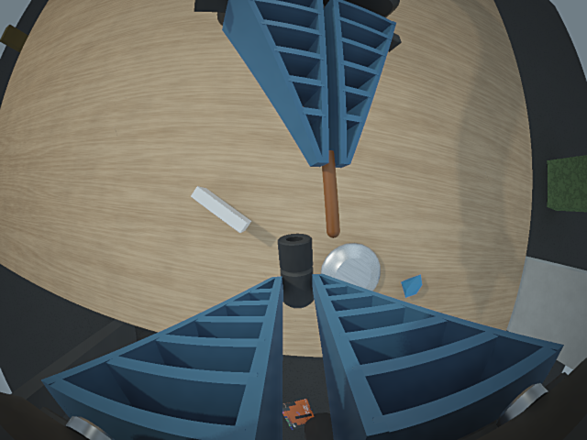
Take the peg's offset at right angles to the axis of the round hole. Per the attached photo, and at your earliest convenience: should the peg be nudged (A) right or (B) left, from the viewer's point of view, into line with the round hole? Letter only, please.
B
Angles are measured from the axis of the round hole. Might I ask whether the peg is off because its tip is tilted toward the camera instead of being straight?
Yes
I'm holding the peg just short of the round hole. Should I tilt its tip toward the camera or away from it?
Away from the camera.
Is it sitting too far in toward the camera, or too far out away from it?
Too far in toward the camera
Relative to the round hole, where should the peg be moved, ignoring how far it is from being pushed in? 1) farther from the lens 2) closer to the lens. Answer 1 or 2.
1
